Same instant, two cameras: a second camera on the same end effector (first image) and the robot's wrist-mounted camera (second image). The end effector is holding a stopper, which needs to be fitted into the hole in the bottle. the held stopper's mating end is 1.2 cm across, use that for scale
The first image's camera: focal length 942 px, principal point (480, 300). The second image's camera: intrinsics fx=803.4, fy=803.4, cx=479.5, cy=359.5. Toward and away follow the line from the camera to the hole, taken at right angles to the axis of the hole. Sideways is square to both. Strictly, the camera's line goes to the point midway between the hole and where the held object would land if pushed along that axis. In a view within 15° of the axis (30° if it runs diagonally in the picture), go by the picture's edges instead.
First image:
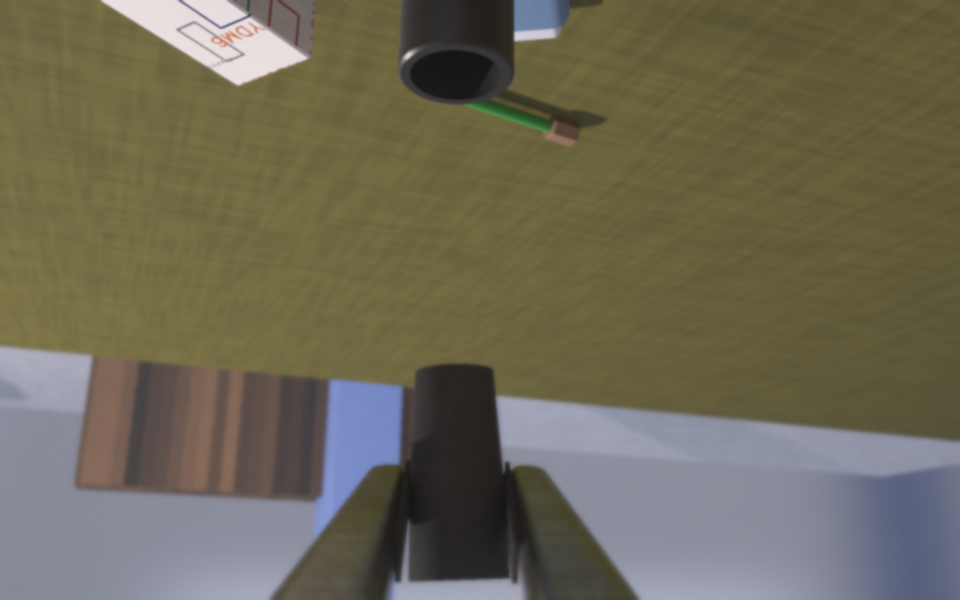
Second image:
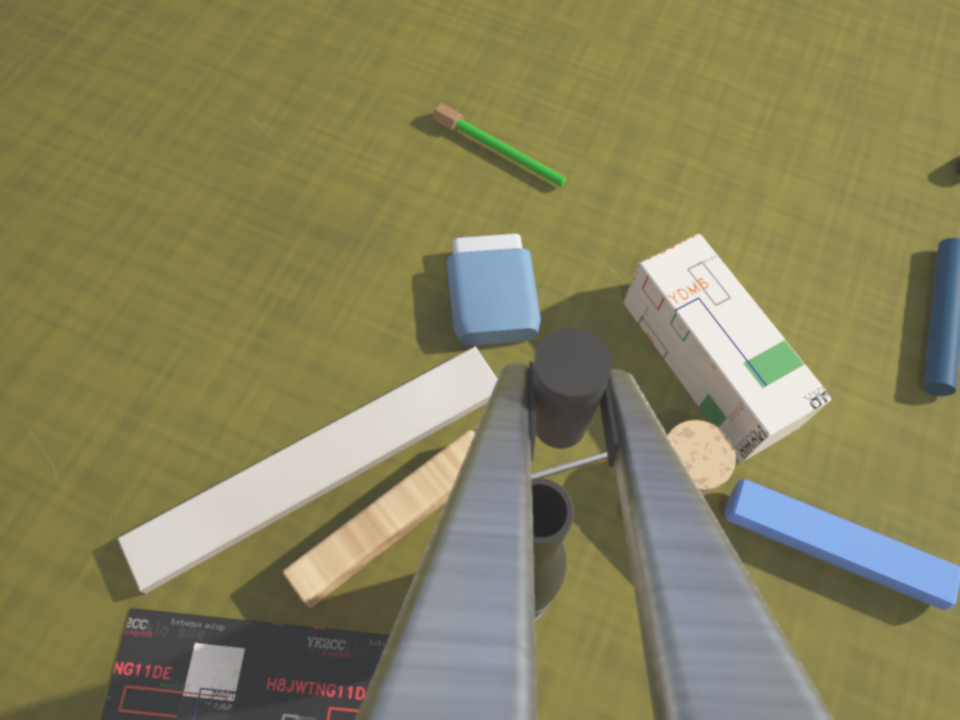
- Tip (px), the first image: (454, 371)
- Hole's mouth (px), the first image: (456, 76)
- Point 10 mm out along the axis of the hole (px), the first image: (454, 141)
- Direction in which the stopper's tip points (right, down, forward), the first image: [-0.03, -0.96, 0.28]
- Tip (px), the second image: (559, 423)
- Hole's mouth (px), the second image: (540, 510)
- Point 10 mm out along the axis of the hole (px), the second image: (544, 499)
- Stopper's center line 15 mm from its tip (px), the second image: (566, 390)
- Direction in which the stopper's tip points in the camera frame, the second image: [0.01, 0.46, 0.89]
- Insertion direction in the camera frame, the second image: [-0.03, 0.42, 0.91]
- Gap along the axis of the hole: 40.3 mm
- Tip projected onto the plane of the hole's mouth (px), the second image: (538, 483)
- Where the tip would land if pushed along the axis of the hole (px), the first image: (460, 100)
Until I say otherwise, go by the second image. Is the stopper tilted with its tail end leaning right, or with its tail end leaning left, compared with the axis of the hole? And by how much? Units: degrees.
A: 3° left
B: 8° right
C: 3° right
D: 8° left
A
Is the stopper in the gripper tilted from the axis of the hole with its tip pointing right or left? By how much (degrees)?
3° right
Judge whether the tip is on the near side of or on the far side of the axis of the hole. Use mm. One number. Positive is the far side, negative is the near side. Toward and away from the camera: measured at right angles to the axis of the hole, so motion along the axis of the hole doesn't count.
6.0
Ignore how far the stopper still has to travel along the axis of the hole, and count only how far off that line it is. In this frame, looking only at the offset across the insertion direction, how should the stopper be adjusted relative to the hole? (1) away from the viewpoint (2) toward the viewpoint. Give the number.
2
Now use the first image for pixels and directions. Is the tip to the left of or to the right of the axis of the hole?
Right
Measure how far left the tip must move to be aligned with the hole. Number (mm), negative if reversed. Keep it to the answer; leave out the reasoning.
0.6
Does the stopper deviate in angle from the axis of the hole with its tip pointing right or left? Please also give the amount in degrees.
2° left
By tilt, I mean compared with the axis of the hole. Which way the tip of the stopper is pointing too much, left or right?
It points too much to the left.
